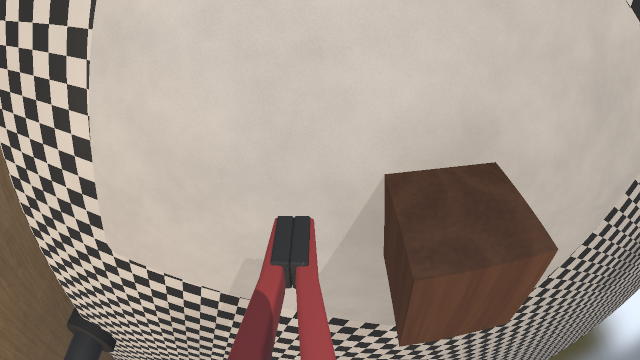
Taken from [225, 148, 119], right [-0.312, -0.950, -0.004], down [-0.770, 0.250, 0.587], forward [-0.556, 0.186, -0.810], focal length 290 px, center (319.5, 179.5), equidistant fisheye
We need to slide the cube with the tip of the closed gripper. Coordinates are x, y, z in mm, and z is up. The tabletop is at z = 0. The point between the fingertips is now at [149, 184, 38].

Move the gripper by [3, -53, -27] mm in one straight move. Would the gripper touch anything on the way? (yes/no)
no

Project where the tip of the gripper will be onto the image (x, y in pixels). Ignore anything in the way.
[409, 154]

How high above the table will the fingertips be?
11 mm

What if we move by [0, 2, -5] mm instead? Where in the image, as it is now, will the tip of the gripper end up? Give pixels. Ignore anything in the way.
[292, 222]

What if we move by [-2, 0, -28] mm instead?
[300, 189]

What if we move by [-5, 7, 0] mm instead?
[284, 241]
